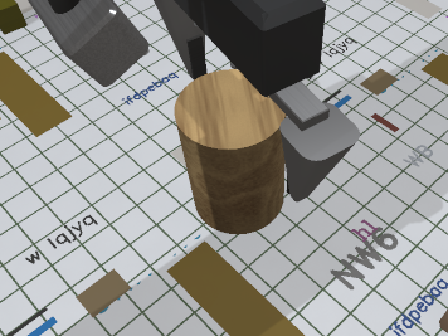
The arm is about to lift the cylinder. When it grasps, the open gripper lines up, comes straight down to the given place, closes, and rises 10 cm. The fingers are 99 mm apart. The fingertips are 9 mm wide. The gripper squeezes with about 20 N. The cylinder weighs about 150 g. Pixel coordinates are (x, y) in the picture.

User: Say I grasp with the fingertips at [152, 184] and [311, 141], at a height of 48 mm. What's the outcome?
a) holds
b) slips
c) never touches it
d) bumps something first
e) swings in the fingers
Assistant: a
